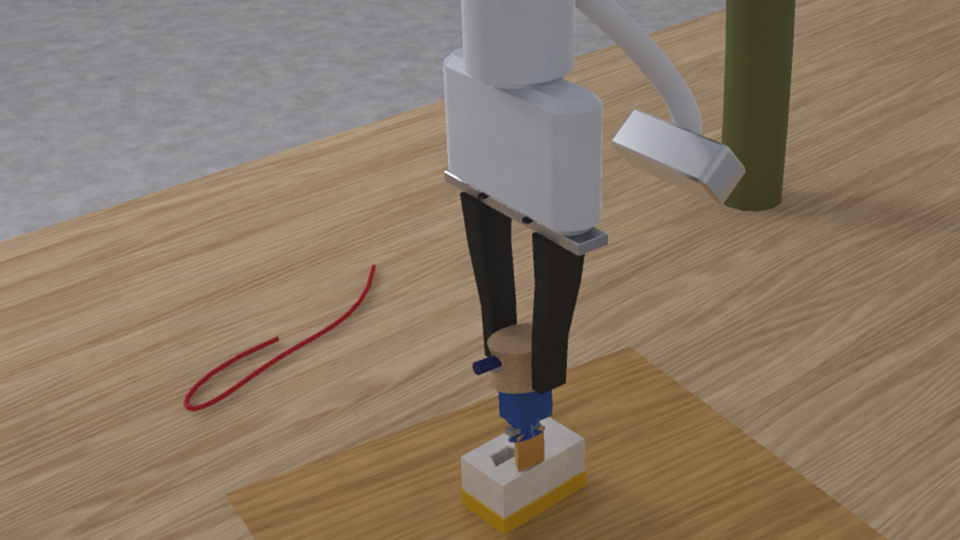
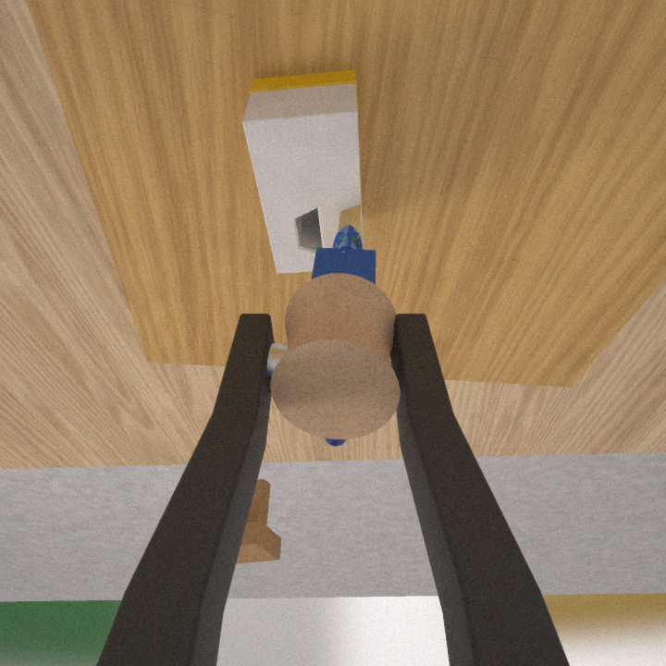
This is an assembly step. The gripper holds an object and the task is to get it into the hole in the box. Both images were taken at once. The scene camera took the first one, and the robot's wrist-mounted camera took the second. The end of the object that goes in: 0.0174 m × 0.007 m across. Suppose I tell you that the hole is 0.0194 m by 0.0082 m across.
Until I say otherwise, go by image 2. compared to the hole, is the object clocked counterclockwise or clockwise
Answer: clockwise
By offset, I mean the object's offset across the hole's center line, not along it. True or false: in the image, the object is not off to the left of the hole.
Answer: True
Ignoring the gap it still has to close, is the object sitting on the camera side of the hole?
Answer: Yes
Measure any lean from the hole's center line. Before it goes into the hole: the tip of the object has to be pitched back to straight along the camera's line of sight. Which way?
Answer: Toward the lens
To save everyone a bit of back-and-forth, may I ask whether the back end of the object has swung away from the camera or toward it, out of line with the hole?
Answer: Toward
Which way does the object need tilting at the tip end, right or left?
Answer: Left
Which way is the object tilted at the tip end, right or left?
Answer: Right
